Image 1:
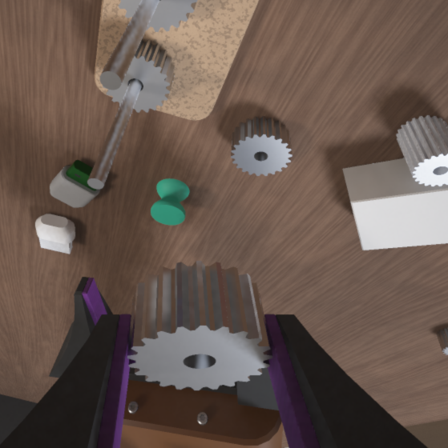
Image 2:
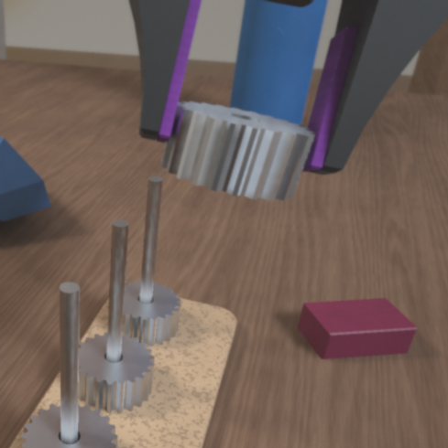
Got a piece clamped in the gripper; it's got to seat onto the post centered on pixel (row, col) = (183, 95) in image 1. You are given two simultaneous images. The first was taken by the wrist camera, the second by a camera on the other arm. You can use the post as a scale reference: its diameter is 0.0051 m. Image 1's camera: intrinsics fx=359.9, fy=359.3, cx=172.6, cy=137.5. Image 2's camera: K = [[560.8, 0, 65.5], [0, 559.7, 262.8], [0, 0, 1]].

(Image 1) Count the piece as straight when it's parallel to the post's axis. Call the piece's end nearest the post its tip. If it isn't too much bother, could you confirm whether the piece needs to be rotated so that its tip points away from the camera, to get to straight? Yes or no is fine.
No
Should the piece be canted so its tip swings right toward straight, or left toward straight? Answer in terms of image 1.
Right
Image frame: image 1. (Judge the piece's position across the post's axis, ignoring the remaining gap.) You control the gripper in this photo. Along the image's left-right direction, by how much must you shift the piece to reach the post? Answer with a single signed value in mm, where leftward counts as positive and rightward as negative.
+33.1 mm
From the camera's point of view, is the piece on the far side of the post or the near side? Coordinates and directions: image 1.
The near side
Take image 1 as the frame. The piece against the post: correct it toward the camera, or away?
away
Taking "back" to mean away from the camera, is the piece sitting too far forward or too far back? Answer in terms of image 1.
too far forward
